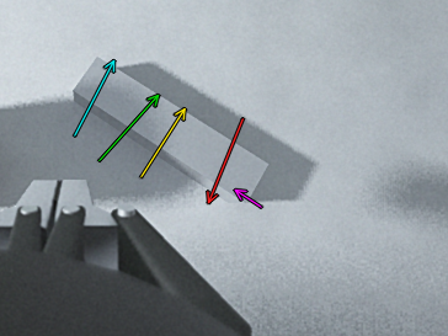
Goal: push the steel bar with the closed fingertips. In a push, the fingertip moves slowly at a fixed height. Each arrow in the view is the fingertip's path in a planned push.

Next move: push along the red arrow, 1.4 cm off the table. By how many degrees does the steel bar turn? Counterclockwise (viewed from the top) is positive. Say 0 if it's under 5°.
-39
